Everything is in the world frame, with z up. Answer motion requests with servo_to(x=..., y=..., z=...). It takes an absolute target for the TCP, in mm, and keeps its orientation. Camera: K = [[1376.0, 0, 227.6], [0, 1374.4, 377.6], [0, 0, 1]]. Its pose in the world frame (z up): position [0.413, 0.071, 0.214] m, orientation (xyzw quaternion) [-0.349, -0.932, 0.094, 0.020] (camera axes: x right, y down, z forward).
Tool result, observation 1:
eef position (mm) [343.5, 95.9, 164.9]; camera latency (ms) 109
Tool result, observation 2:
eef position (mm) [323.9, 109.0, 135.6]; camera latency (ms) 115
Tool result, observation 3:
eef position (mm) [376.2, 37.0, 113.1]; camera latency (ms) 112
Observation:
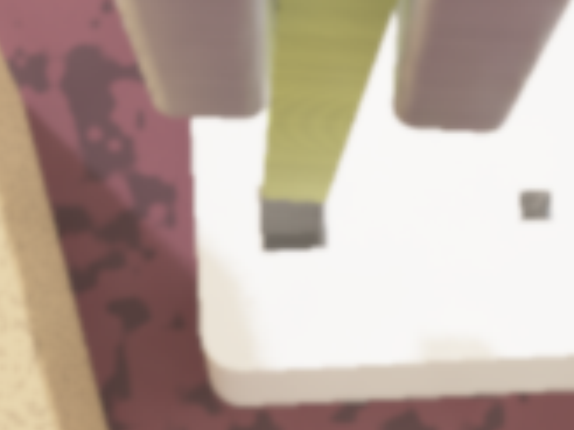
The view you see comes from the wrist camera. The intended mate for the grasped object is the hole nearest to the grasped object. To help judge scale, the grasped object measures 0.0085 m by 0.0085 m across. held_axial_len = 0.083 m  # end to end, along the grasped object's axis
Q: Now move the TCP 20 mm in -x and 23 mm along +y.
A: servo_to(x=356.2, y=60.0, z=113.1)
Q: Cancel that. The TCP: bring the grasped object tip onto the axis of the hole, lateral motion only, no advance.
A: servo_to(x=376.4, y=37.2, z=113.1)
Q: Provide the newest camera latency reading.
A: 112 ms
